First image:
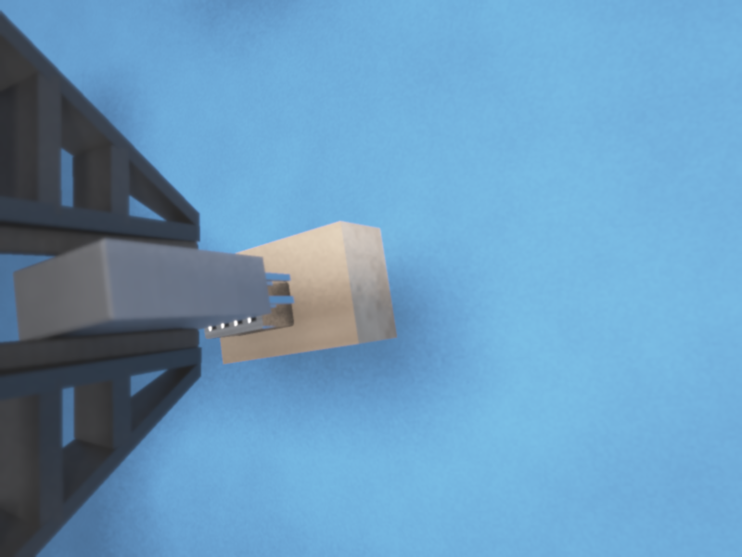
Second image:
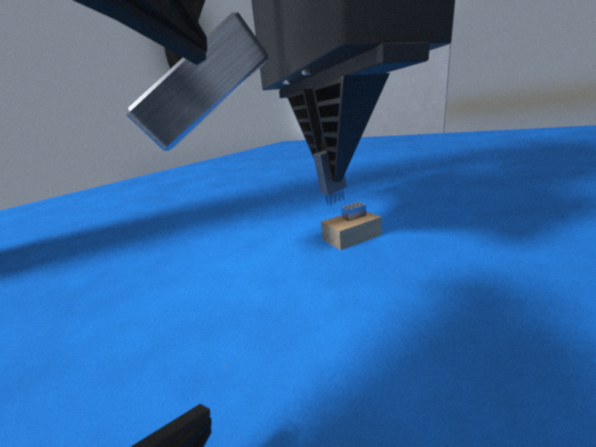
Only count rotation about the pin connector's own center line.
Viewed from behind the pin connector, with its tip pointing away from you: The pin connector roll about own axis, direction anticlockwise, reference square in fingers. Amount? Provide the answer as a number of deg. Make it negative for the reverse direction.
10.5
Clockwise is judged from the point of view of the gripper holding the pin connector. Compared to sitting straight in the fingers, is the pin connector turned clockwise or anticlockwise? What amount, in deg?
10.5° anticlockwise
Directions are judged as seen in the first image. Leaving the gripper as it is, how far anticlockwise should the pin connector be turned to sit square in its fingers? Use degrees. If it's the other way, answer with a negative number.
-10.5
